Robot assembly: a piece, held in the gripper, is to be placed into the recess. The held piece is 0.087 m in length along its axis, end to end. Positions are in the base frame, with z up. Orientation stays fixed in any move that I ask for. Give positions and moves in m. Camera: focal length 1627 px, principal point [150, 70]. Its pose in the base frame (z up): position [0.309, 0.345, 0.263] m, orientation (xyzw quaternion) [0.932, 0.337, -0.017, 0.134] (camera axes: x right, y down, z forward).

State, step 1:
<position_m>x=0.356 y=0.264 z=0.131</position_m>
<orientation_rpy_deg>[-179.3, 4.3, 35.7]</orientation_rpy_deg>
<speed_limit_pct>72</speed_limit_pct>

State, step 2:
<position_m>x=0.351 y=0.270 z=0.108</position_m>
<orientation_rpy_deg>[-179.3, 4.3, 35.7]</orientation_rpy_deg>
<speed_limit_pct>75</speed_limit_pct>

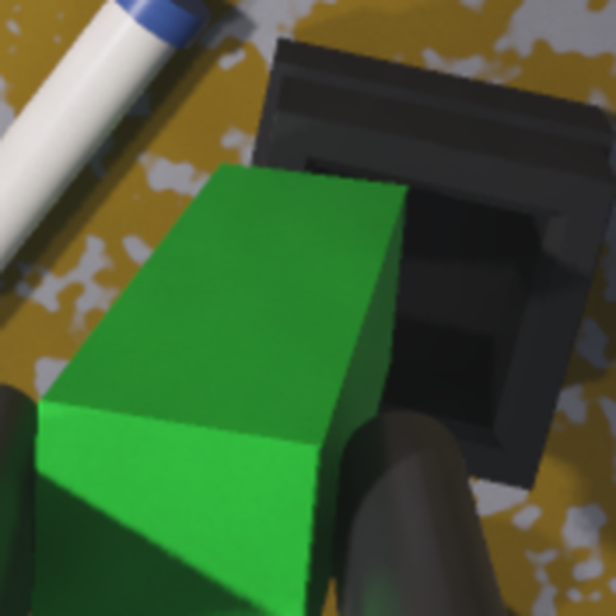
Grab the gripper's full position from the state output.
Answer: x=0.351 y=0.270 z=0.108

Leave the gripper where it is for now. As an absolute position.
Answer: x=0.351 y=0.270 z=0.108
